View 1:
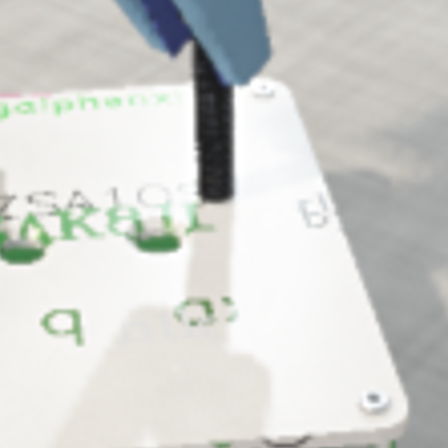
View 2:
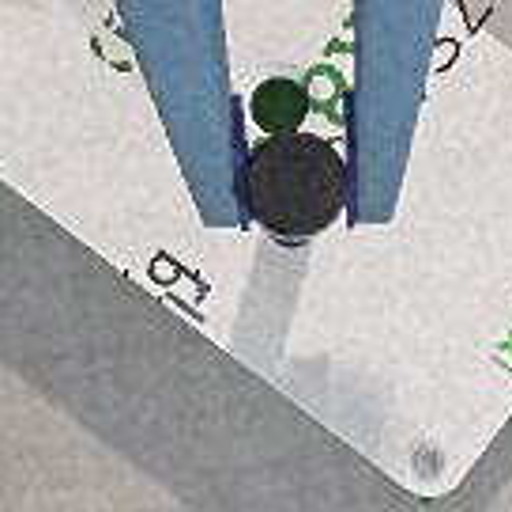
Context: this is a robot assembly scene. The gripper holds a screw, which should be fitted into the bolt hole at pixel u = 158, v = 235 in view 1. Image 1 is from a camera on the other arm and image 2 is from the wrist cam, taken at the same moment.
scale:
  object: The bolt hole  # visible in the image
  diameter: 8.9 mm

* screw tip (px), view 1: [216, 193]
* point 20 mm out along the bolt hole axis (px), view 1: [158, 139]
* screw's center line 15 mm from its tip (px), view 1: [214, 122]
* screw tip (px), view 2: [291, 221]
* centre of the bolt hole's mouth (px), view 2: [278, 103]
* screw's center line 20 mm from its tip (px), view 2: [293, 206]
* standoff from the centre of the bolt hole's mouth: 0.3 mm
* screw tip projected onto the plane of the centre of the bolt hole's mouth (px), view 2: [291, 221]
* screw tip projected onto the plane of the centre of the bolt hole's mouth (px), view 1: [216, 194]
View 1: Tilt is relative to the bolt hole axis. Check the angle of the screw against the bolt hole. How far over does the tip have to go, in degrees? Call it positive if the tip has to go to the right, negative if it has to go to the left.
-2°
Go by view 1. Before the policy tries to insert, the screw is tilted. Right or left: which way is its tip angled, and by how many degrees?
Right, 2 degrees
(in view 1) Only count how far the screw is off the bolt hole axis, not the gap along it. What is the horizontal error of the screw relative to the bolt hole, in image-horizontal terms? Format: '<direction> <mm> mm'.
right 10.7 mm
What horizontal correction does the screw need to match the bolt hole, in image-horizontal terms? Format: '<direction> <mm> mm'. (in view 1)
left 10.7 mm
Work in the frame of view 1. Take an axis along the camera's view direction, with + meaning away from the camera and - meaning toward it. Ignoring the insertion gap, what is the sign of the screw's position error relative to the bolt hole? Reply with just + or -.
+
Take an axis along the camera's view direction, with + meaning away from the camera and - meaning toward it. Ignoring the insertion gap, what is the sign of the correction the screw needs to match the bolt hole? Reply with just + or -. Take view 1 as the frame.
-
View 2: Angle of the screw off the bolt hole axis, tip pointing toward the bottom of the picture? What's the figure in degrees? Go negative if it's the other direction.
0
